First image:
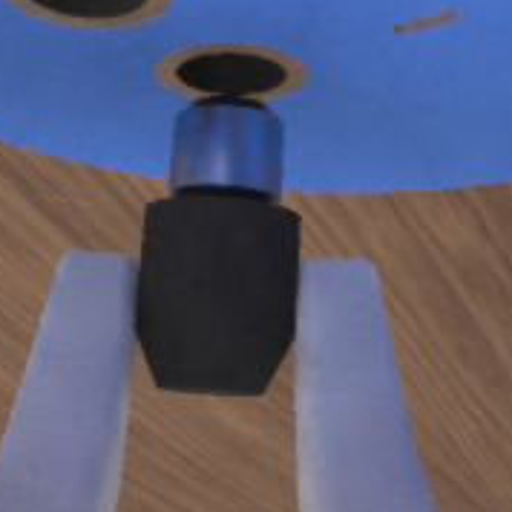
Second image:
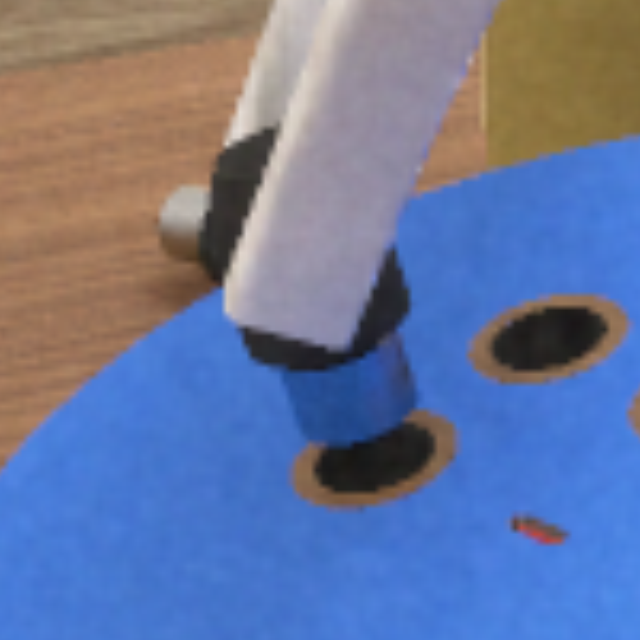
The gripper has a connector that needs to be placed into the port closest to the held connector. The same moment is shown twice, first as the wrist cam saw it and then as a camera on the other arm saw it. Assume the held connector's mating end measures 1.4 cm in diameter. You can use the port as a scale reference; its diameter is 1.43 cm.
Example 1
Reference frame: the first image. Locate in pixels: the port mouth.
(231, 74)
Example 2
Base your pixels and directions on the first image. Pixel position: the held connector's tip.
(230, 108)
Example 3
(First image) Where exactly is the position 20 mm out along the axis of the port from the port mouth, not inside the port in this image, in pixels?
(226, 225)
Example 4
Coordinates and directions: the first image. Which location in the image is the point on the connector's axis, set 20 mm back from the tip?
(219, 262)
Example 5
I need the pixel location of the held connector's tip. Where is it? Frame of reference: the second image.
(364, 425)
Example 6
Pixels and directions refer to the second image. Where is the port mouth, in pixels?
(374, 457)
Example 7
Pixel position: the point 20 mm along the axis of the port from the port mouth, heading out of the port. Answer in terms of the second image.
(330, 311)
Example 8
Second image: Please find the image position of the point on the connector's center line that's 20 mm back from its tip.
(312, 276)
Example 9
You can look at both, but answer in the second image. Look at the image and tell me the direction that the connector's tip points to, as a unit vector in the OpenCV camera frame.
[0.20, 0.84, 0.50]
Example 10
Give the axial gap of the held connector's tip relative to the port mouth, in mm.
4.5
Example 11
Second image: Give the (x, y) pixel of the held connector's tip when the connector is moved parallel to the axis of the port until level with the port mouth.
(373, 458)
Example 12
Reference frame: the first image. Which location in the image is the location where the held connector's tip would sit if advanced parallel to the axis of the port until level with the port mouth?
(231, 75)
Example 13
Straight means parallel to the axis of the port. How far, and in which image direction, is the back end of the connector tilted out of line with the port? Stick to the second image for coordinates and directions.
1.8° to the left
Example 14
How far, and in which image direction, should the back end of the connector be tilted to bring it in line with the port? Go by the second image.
1.8° to the right
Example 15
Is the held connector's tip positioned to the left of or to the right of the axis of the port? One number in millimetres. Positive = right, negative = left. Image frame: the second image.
-0.2
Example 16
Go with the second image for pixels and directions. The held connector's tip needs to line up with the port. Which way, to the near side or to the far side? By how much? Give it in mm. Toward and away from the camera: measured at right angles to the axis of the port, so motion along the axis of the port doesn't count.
0.1 mm to the far side
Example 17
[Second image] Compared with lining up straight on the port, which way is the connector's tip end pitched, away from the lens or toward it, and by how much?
Toward the lens, 2.2°
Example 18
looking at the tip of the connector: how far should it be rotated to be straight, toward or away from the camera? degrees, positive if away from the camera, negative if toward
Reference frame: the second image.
+2.2°
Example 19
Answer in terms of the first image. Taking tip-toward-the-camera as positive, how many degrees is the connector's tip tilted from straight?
2.0 degrees
